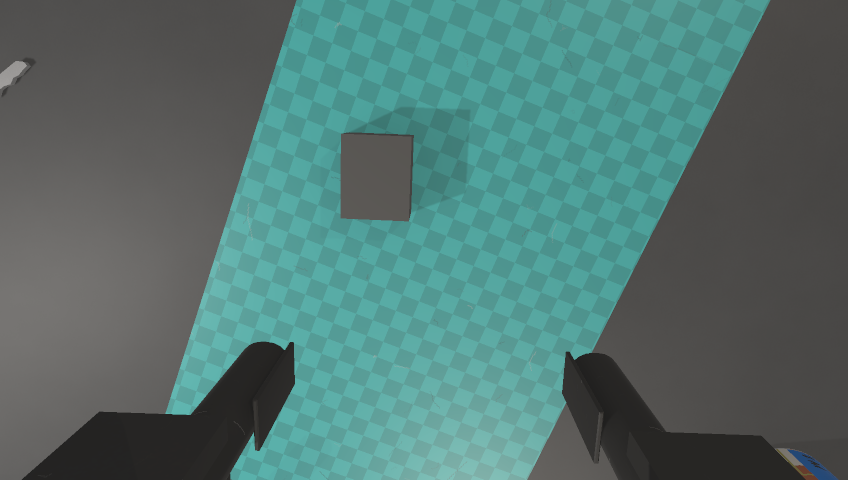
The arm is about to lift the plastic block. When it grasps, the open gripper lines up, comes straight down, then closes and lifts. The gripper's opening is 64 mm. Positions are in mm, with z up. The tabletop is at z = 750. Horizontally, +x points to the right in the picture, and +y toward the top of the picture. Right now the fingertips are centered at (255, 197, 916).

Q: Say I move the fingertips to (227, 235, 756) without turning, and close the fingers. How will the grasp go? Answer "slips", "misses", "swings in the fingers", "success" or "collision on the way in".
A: success
